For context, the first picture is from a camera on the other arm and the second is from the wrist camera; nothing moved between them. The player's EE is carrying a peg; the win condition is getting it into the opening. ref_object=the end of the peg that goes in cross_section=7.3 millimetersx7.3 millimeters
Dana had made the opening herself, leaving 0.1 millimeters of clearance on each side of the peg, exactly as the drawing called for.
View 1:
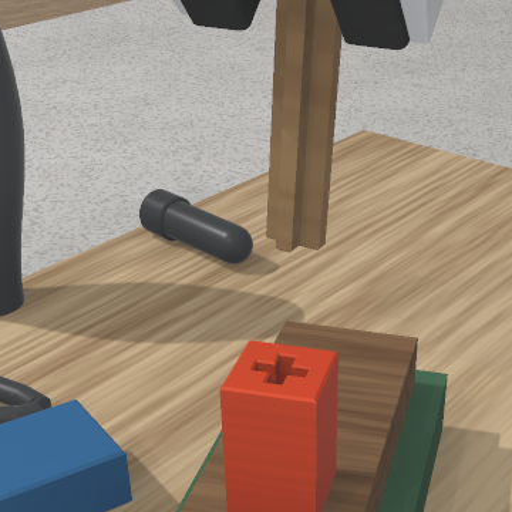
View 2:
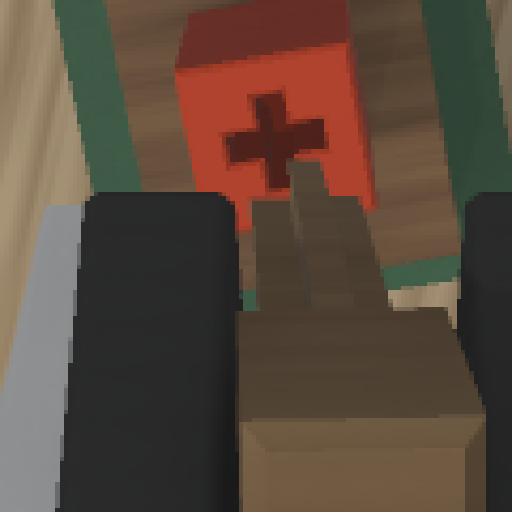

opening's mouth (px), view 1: (281, 368)
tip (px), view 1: (295, 242)
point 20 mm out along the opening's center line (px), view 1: (278, 234)
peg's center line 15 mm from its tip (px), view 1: (302, 124)
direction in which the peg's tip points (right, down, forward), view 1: [-0.11, 0.84, 0.53]
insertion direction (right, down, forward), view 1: [-0.05, 0.83, 0.56]
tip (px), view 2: (304, 212)
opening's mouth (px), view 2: (276, 142)
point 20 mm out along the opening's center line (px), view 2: (271, 219)
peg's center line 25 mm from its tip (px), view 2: (324, 319)
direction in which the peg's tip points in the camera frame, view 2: [-0.06, -0.17, 0.98]
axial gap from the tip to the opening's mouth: 19.3 mm
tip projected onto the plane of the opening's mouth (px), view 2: (305, 138)
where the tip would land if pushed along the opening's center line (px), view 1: (296, 370)

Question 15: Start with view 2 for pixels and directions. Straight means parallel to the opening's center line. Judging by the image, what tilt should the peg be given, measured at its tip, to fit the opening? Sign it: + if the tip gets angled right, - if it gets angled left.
3°

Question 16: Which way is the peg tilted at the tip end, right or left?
Left

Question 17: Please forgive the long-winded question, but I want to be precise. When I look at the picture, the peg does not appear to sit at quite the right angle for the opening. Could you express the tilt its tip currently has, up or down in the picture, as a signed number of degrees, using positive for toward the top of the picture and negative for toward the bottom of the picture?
-3°

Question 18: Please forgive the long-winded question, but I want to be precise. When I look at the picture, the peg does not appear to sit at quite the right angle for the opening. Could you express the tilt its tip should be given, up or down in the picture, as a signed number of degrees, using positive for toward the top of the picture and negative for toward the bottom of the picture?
+3°

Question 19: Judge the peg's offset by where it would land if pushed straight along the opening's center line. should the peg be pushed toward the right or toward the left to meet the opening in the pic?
toward the left

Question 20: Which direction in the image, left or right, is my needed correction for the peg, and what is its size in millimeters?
Left, 2.2 mm

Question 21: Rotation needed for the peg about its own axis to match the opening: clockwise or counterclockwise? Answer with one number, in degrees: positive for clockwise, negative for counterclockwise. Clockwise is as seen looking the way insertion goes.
-10

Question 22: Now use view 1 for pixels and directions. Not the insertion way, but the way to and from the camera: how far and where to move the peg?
0.7 mm farther from the camera
